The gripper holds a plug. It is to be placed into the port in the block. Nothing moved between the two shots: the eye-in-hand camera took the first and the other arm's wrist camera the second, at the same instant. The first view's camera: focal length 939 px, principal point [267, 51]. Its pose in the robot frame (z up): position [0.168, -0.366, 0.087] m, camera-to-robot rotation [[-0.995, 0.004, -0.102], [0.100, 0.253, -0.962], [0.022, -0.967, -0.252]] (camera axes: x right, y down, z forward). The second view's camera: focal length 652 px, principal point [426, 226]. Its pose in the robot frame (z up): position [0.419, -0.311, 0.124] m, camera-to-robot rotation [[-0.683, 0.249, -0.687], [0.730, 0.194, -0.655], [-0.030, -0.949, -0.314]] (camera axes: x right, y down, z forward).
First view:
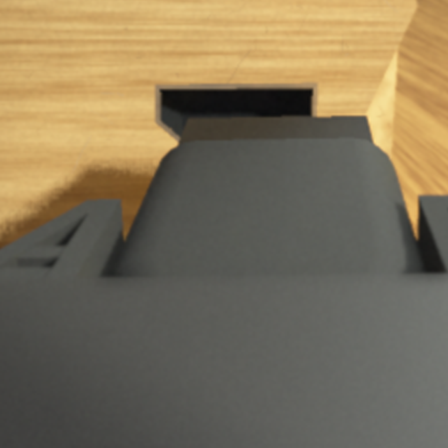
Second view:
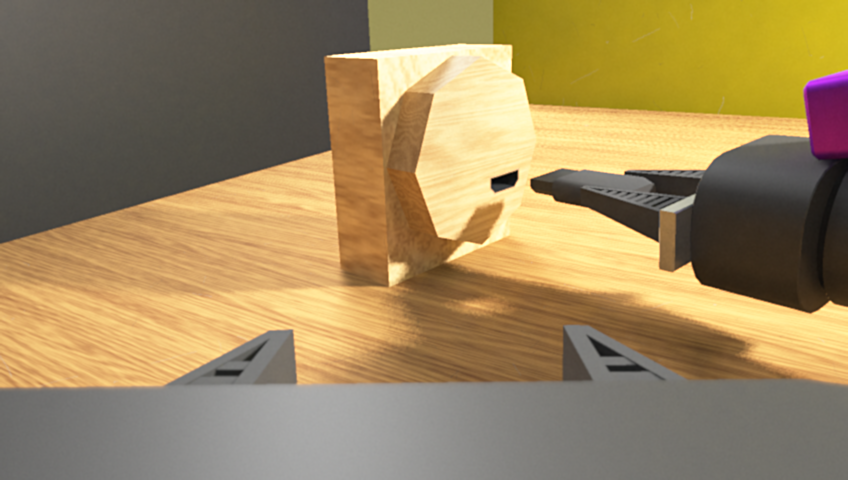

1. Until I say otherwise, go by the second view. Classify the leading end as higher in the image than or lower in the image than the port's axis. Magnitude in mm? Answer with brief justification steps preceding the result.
Leading end at [546, 181], port at [504, 181]
Gap along the axis ≈ 22.0 mm
Pushed straight in, it lands at [509, 174]
Its miss has a component of 7.7 px up in the image
Scale that way ≈ 1.97 px/mm
Offset = 7.7 / 1.97 = 3.9 mm
Final answer: Higher, 3.9 mm
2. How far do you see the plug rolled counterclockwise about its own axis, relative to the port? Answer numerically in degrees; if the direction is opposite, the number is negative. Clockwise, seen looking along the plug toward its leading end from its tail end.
+3
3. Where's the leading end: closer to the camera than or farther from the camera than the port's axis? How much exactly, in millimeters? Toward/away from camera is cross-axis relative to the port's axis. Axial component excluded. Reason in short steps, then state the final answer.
The second view: leading end at [546, 181], port at [504, 181]
The first view: leading end at [278, 146], port at [236, 114]
Let g be the gap along the axis, d the offset away from the second view's camera, and s the offset downward in the second view
s ≈ -3.9 mm
In the second view it looks 19.7 mm out along the axis: 0.82 g + 0.58 d = 19.7
In the first view it looks 4.5 mm across the axis (right is positive): 0.87 d - 0.5 s = 4.5
Solving: g = 22.0 mm, d = 2.9 mm
Final answer: Farther, 2.9 mm
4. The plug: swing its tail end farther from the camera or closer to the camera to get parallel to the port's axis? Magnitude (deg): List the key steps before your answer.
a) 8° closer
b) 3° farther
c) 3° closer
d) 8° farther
Leading end at [546, 181]
10 mm back along its center line: [562, 183]
If it were straight, that would be at [563, 184]
The difference has a component of 1.5 px closer to the camera
At about 1.07 px/mm, that's 1.5 / 1.07 = 1.4 mm
Its tail end leans asin(1.4 / 10) = 8° that way, so its leading end points farther from the camera
Final answer: d
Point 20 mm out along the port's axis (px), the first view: [246, 161]
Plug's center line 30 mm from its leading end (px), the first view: [271, 237]
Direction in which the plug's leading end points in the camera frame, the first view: [0.03, -0.21, 0.98]
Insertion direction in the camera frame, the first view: [-0.10, -0.25, 0.96]
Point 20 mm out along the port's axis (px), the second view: [537, 187]
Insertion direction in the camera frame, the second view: [-0.73, -0.19, 0.66]
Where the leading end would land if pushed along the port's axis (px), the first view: [262, 96]
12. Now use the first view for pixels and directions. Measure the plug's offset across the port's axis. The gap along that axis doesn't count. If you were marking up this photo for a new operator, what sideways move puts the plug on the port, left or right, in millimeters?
Left, 4.6 mm
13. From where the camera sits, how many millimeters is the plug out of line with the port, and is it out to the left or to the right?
4.6 mm, to the right
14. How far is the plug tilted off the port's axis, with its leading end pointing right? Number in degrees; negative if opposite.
+7
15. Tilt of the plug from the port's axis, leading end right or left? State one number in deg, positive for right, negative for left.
+7
